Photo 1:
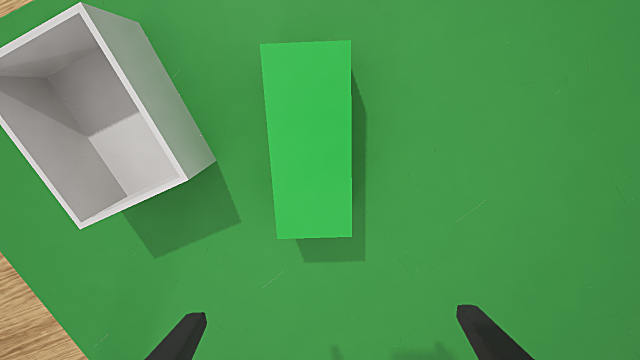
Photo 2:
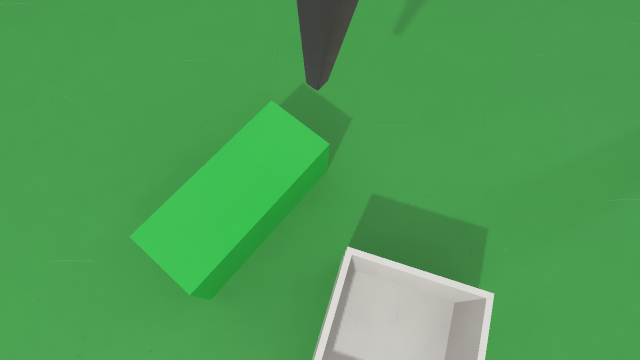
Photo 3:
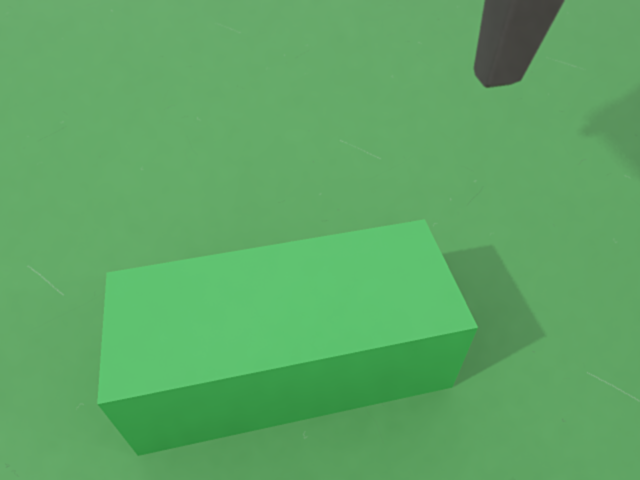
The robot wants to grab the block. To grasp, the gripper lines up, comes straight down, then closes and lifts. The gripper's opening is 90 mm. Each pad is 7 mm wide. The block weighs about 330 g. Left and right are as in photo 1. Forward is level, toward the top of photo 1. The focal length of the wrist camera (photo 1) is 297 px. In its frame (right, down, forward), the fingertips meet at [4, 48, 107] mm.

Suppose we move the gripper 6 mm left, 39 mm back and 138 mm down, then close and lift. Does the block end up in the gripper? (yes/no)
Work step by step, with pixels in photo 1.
Open fingertips: [264, 234] and [371, 231]
Their height above the table: 21 mm
Way in: clear.
Between the pads: nothing. They close 7 mm to the side of it.
Answer: no

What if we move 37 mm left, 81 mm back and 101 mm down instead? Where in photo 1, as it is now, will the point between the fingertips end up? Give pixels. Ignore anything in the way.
[278, 304]

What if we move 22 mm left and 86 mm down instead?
[291, 215]
